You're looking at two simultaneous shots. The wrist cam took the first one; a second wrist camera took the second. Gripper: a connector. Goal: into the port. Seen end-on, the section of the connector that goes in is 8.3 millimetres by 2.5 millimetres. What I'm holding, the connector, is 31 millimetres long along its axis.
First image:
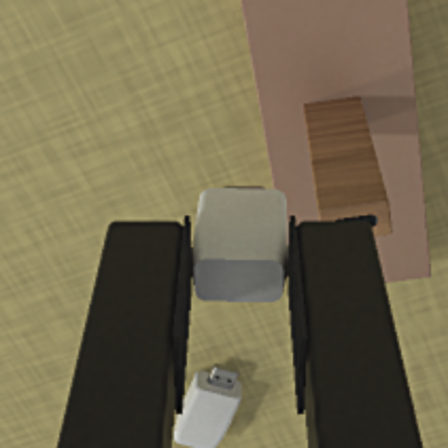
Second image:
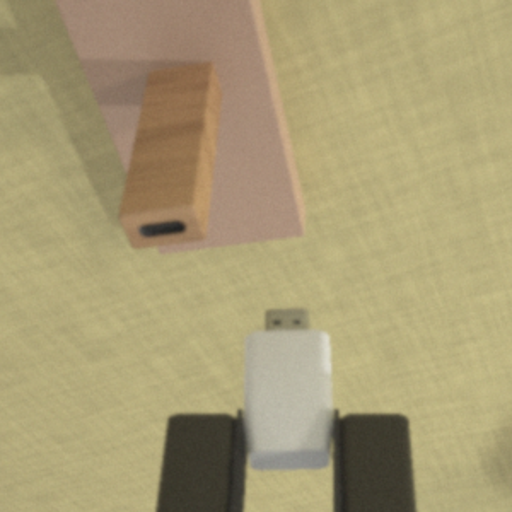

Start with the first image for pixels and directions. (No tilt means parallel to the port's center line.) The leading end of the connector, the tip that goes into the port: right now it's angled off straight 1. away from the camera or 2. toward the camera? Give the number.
1
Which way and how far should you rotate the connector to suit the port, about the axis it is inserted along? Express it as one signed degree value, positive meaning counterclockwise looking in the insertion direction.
+9°
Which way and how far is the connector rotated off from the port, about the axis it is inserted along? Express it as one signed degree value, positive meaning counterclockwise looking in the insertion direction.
-9°
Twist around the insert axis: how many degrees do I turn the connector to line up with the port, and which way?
9°, counterclockwise
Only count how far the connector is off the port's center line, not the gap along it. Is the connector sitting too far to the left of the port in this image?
Yes
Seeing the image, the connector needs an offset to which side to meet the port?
The right
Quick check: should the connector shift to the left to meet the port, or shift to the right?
It should shift to the right.
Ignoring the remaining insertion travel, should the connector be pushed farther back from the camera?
Yes.
